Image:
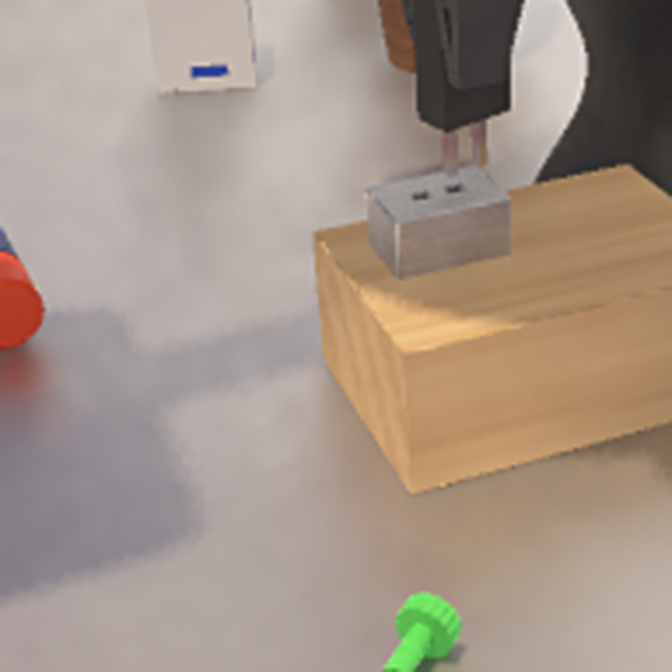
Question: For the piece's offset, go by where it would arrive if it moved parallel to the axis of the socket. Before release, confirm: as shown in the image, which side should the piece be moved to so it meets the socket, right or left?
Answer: Left
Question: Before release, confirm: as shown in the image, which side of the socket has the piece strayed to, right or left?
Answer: Right
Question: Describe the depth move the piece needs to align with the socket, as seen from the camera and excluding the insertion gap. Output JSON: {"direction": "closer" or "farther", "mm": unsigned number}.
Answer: {"direction": "closer", "mm": 2}
